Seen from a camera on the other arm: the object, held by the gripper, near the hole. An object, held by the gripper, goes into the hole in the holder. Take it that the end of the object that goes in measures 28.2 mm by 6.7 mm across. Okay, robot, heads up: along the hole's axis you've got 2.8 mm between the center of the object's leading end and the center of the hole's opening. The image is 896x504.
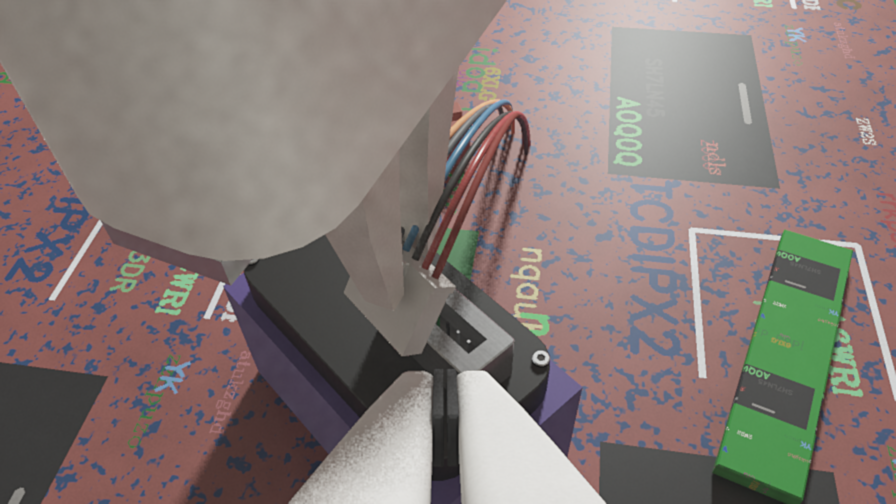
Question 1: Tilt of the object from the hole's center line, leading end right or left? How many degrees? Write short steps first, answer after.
Leading end at (380, 322)
20 mm back along its center line: (407, 260)
If it were straight, that would be at (373, 275)
The difference has a component of 35.7 px right
At about 3.98 px/mm, that's 35.7 / 3.98 = 9.0 mm
Its rear end leans asin(9.0 / 20) = 27° that way, so its leading end points left
So: 27 deg left

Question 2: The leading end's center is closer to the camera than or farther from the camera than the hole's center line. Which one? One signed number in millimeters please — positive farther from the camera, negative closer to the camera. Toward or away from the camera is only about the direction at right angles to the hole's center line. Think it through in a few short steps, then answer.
Leading end at (380, 322), hole at (442, 314)
Gap along the axis ≈ 2.8 mm
Pushed straight in, it lands at (381, 329)
Its miss has a component of 7.3 px closer to the camera
Scale that way ≈ 2.99 px/mm
Offset = 7.3 / 2.99 = 2.4 mm
So: -2.4

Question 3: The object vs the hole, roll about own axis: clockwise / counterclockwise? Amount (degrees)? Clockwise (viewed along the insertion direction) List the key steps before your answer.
Across its leading end, its midline runs from (352, 292) to (411, 355)
Matched to the hole, that would run from (349, 293) to (415, 354)
So it's rolled about 5° clockwise
So: 5 deg clockwise

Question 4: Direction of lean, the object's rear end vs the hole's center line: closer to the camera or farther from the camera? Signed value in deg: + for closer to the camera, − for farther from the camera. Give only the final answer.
-22

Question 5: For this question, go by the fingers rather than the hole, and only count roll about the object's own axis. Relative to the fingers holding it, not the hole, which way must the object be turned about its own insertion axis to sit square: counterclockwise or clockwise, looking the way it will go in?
Counterclockwise

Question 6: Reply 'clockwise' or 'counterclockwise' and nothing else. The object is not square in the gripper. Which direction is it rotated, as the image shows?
clockwise
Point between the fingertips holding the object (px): (402, 272)
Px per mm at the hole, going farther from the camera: 3.0
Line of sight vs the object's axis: 61 deg
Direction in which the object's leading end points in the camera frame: [-0.38, 0.84, 0.39]
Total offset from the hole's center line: 17.0 mm
